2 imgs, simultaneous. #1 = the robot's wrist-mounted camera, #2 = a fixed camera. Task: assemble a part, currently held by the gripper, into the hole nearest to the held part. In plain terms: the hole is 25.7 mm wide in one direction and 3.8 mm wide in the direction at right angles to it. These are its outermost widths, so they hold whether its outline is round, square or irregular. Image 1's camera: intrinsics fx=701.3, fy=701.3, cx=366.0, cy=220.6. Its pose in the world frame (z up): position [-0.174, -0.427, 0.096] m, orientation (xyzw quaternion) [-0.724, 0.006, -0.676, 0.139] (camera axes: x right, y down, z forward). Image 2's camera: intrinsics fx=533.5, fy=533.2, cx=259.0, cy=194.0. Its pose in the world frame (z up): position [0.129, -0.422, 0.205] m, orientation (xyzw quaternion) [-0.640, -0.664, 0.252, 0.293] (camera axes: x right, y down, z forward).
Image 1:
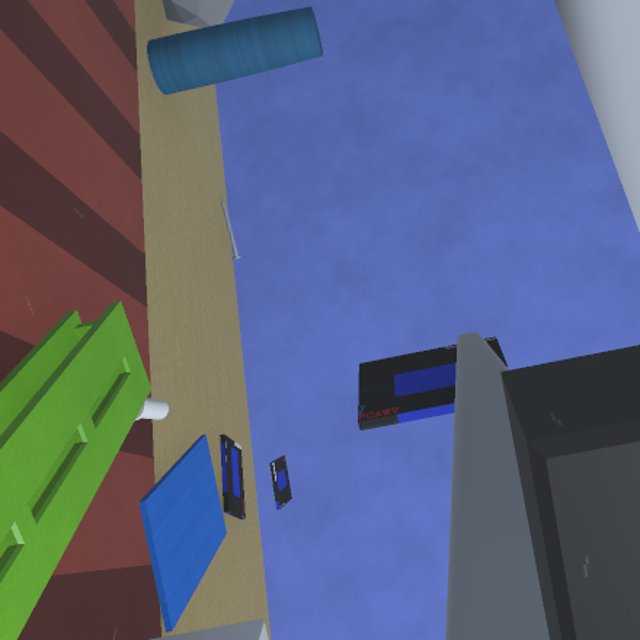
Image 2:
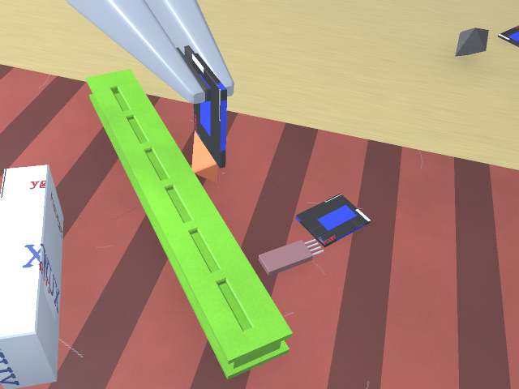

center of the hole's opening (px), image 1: (60, 469)
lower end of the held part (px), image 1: (359, 394)
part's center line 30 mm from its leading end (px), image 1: (497, 367)
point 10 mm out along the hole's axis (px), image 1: (105, 460)
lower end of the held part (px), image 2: (209, 148)
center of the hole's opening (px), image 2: (204, 249)
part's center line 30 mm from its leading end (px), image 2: (208, 76)
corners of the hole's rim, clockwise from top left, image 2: (189, 231), (197, 228), (219, 268), (211, 271)
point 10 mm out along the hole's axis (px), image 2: (204, 234)
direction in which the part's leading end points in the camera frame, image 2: [-0.06, 0.72, 0.69]
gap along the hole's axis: 64.5 mm
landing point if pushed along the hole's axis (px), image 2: (209, 258)
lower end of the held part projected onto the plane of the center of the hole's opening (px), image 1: (71, 452)

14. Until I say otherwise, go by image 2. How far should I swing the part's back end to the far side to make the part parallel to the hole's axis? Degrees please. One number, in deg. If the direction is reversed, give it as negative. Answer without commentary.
-1

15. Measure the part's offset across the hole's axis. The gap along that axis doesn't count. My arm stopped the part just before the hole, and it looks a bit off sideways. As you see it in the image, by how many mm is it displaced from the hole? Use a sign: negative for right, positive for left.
-2.2 mm

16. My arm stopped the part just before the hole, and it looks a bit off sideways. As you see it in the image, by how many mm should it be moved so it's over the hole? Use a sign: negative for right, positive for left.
+2.2 mm

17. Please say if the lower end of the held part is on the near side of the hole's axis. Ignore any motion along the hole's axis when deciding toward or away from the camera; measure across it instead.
yes

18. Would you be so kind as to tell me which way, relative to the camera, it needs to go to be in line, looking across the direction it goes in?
Away from the camera

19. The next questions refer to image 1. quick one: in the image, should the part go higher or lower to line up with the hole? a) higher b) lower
b

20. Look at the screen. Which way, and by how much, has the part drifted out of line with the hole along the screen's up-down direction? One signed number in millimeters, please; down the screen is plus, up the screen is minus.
-2.9 mm
